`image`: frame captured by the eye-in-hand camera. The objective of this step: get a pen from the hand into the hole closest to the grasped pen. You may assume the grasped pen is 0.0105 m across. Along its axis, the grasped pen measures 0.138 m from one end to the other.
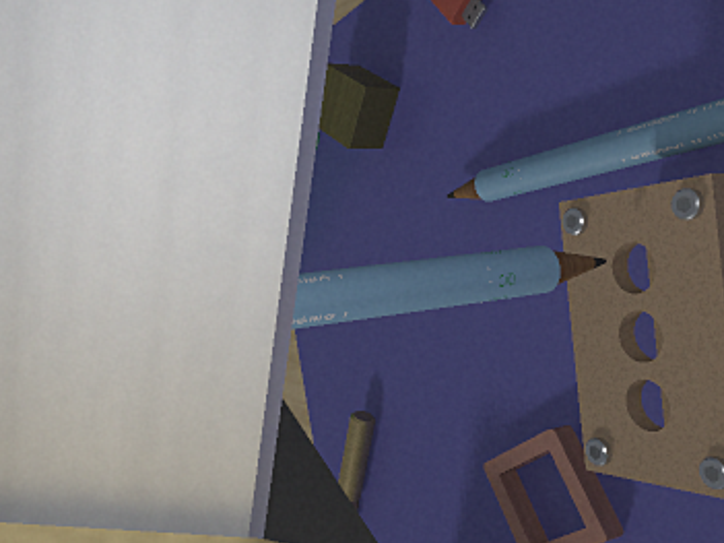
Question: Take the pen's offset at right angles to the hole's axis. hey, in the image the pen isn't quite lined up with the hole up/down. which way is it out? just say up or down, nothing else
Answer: up

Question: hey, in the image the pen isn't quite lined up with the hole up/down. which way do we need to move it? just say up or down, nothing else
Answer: down

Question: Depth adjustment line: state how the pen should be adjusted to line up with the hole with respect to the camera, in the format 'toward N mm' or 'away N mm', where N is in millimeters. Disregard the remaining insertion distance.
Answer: toward 1 mm

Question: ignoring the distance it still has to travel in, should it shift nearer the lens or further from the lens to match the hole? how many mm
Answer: nearer the lens, 1 mm

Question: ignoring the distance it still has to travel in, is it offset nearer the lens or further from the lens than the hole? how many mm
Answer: further from the lens, 1 mm

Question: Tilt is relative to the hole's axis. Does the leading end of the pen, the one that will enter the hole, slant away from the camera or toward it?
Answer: toward
